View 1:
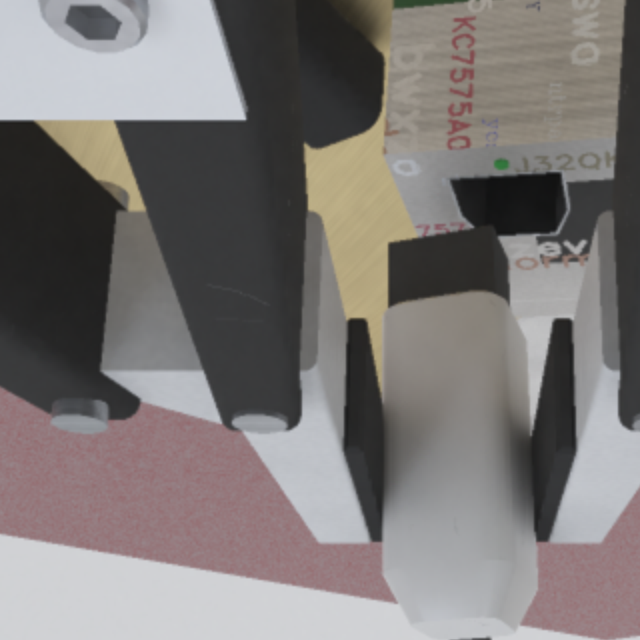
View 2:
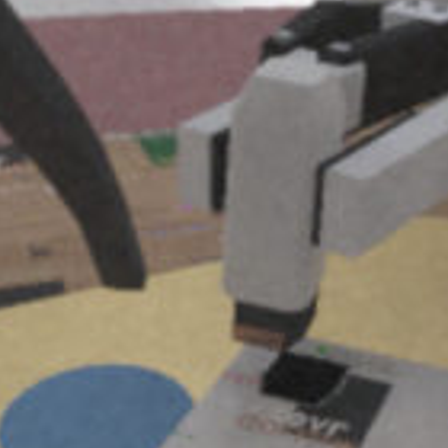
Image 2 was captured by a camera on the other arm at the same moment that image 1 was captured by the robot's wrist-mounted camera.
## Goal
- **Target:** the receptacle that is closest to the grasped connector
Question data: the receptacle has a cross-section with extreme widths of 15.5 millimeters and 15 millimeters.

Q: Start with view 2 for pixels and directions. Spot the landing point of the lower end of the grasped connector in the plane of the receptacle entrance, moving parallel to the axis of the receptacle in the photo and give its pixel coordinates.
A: (269, 365)
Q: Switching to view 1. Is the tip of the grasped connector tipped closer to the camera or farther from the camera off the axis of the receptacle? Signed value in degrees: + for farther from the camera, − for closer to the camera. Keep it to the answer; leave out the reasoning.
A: 1
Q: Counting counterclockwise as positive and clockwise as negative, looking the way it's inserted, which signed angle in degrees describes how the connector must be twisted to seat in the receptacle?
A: -5°
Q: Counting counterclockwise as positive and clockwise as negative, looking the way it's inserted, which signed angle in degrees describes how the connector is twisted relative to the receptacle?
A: 5°
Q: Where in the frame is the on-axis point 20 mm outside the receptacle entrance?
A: (508, 338)
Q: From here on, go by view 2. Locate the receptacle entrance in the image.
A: (302, 378)
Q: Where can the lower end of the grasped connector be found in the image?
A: (270, 327)
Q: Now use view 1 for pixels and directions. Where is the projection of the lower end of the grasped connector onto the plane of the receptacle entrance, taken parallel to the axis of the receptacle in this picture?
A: (457, 203)
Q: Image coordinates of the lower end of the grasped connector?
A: (455, 260)
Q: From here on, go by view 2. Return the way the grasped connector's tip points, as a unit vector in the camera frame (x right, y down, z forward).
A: [-0.10, 0.88, 0.47]
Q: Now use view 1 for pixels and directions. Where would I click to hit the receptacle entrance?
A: (512, 206)
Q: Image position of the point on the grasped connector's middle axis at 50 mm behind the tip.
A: (464, 621)
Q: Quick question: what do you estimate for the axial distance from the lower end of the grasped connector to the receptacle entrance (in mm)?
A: 9 mm
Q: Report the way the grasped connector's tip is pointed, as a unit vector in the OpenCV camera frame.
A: [-0.02, -0.95, 0.30]
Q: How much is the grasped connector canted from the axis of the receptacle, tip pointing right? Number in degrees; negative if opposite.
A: -4
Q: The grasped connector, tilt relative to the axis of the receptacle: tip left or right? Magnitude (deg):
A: left, 4°
